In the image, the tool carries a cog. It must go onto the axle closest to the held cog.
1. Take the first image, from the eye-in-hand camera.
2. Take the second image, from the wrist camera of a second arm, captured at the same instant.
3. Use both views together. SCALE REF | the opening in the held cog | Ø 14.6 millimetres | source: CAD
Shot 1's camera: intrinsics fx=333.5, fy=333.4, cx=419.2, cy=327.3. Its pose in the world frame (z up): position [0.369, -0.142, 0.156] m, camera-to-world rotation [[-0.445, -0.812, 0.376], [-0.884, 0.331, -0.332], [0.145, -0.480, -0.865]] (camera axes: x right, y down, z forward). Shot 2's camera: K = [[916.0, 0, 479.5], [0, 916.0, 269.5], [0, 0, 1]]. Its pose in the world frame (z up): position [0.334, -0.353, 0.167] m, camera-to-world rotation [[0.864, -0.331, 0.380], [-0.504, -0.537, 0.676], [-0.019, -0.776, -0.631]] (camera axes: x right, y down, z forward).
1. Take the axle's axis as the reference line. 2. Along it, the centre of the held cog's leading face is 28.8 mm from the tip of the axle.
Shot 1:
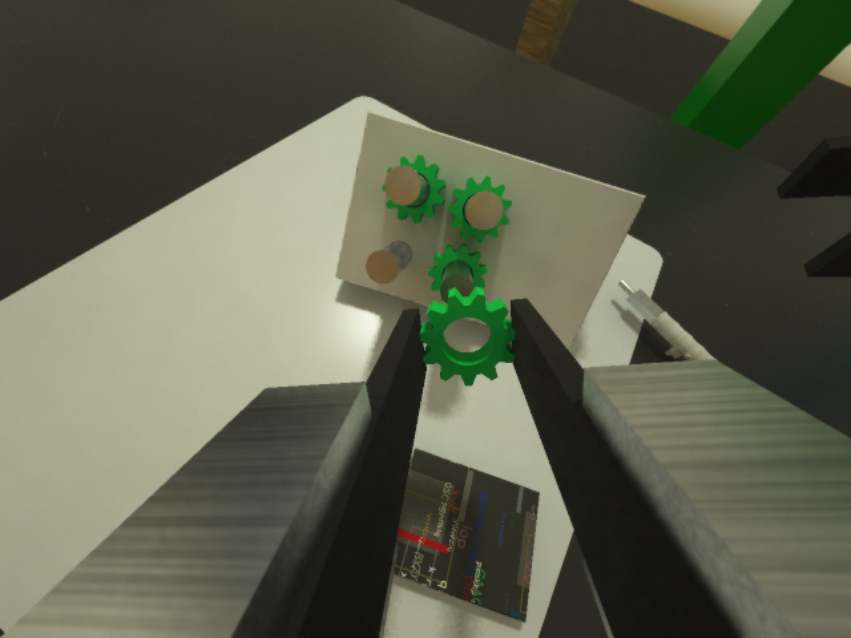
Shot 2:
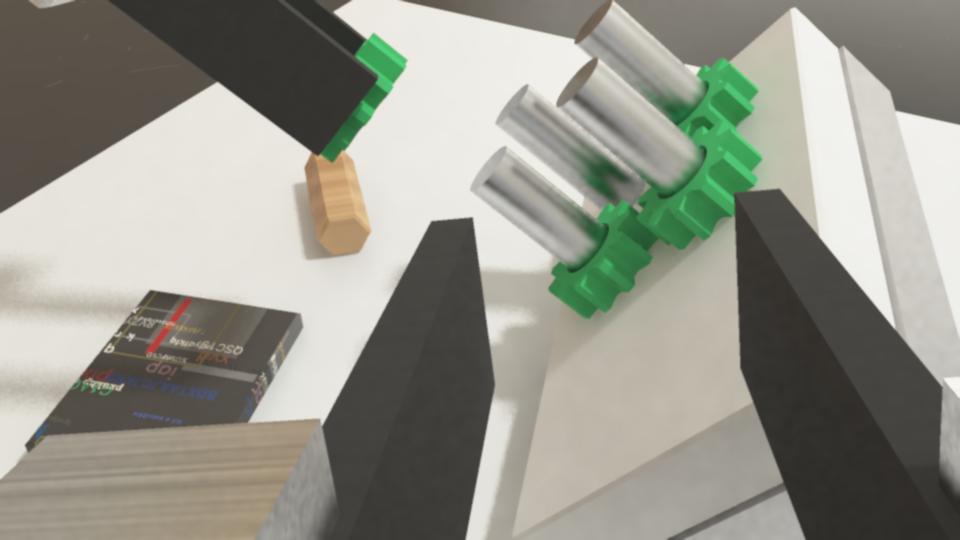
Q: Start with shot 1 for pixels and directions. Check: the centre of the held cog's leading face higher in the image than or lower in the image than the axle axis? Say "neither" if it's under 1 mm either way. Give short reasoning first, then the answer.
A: Leading end at (466, 330), axle at (457, 290)
Gap along the axis ≈ 28.8 mm
Pushed straight on, it lands at (465, 305)
Its miss has a component of 14.4 px toward the bottom of the picture
Scale that way ≈ 2.52 px/mm
Offset = 14.4 / 2.52 = 5.7 mm
=> Lower
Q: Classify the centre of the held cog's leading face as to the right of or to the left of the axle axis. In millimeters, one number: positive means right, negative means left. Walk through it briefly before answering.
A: Leading end at (466, 330), axle at (457, 290)
Gap along the axis ≈ 28.8 mm
Pushed straight on, it lands at (465, 305)
Its miss has a component of 8.5 px right
Scale that way ≈ 2.61 px/mm
Offset = 8.5 / 2.61 = 3.3 mm
=> 3.3
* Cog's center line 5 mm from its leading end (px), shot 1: (467, 336)
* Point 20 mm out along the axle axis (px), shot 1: (456, 304)
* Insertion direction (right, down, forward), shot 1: [0.11, -0.33, 0.94]
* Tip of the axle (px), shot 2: (488, 168)
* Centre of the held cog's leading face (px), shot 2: (369, 111)
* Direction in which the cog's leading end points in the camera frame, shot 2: [0.77, 0.58, 0.28]
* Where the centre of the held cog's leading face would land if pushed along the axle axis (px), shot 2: (471, 192)
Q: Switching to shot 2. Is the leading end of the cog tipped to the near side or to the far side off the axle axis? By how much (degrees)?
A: Far side, 1°
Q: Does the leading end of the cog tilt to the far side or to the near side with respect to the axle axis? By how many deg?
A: Far side, 1°
